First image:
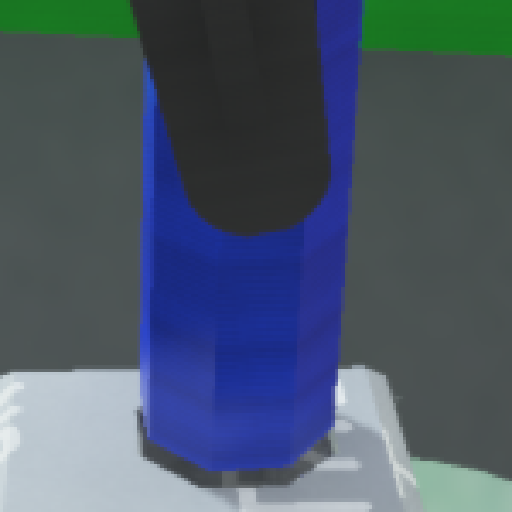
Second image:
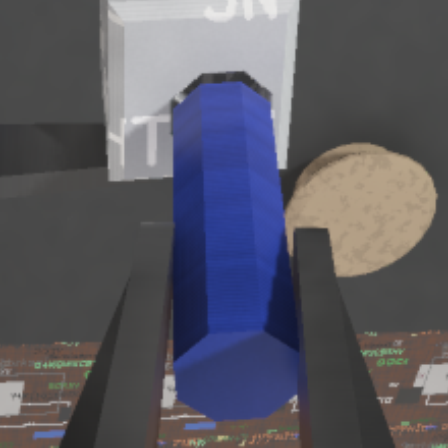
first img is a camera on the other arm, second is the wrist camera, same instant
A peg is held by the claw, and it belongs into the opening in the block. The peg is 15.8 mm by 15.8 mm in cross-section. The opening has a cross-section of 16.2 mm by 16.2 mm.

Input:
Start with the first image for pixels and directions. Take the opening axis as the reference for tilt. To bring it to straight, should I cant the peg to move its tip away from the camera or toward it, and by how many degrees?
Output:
Tip toward the camera, 6°
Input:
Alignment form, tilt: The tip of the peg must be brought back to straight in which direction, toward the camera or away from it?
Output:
The tip must be brought back 6° toward the camera.
